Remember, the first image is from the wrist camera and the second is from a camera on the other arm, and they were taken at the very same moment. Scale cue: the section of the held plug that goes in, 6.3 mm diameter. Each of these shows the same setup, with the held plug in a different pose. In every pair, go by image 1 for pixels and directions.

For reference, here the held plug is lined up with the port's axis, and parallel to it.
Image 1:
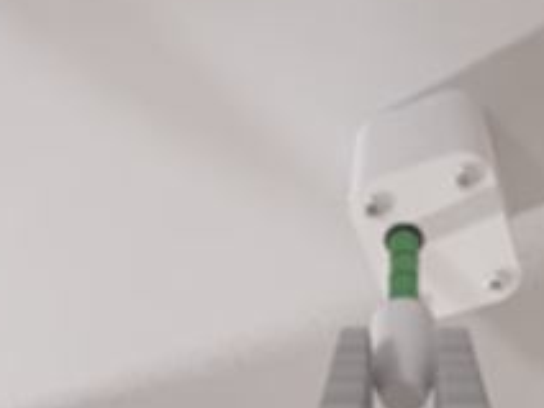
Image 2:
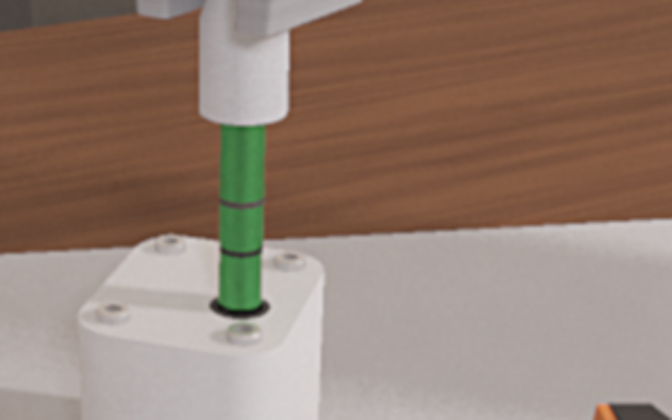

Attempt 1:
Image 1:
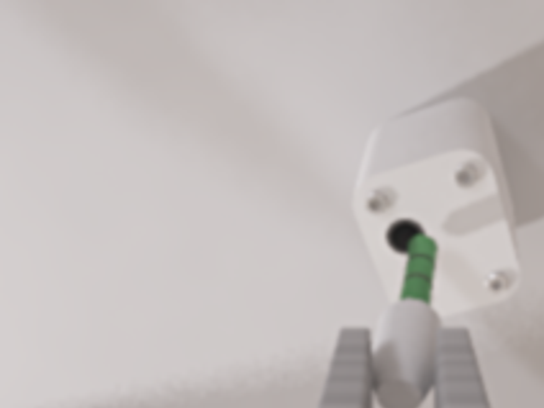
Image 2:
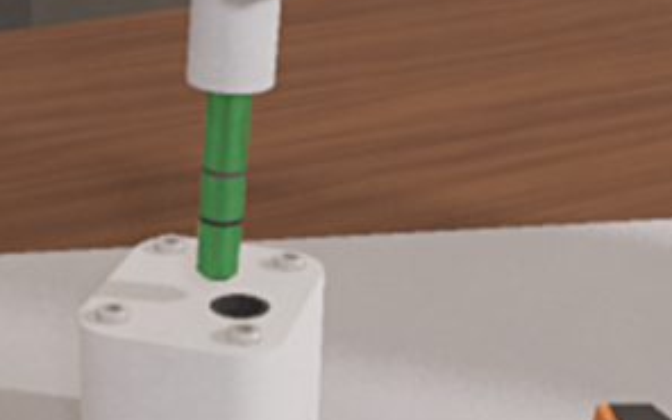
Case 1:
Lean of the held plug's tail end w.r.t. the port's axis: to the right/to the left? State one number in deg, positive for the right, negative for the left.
-1.9
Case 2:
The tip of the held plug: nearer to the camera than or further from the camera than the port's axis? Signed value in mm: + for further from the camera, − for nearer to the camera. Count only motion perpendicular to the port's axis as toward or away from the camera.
-0.4
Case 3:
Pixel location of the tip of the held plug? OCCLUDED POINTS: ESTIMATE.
[424, 245]
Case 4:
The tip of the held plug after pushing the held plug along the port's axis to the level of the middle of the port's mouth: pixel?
[424, 237]
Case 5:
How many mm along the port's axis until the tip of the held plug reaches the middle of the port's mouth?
3.8 mm
